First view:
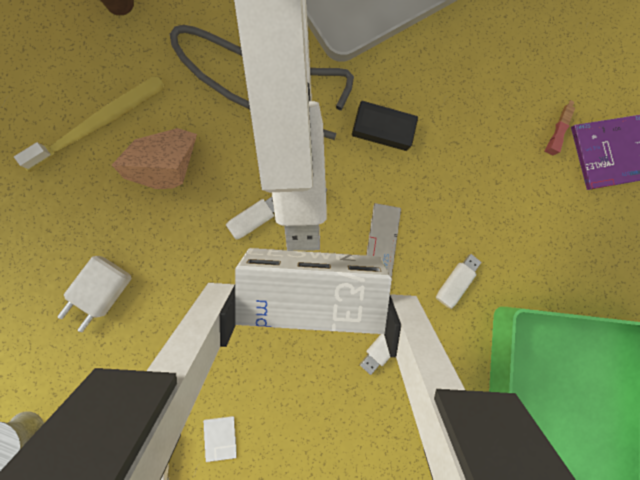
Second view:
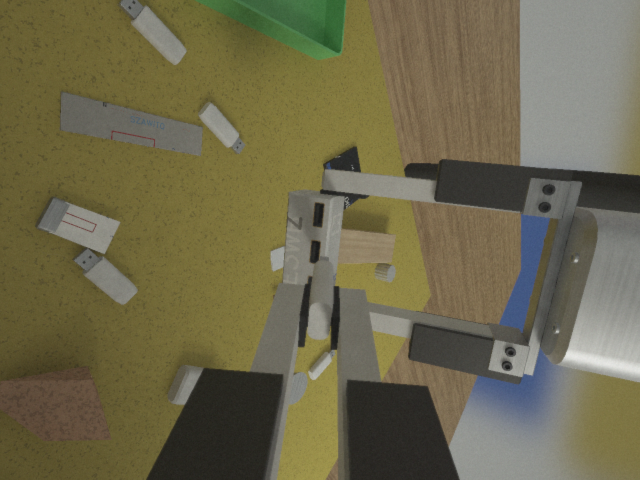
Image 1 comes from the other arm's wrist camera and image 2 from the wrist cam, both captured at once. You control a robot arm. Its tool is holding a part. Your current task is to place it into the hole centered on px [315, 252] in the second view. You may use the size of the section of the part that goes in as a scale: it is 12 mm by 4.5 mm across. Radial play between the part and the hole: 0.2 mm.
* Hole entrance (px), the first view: (314, 265)
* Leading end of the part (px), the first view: (303, 247)
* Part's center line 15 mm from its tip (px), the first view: (300, 211)
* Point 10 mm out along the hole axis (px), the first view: (315, 241)
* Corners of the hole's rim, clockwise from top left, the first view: (298, 262), (329, 264), (329, 268), (298, 266)
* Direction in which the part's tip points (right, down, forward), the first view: [0.05, 0.84, 0.54]
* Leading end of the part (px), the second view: (323, 267)
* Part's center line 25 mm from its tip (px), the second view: (321, 290)
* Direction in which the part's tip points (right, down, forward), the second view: [0.04, -0.33, 0.94]
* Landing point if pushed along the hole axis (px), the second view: (329, 262)
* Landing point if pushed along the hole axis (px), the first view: (302, 272)
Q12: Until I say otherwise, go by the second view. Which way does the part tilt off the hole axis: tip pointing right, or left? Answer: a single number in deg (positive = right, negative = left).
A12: -16
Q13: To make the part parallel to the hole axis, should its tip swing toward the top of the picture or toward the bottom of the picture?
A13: Down
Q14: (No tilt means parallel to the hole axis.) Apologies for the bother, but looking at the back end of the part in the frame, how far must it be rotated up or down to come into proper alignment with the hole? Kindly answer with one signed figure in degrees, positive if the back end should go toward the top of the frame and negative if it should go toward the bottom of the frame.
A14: +8°
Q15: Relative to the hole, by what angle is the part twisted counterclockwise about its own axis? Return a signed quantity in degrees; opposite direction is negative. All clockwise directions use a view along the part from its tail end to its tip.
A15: -1
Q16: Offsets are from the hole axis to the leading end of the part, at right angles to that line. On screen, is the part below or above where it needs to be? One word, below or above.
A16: below
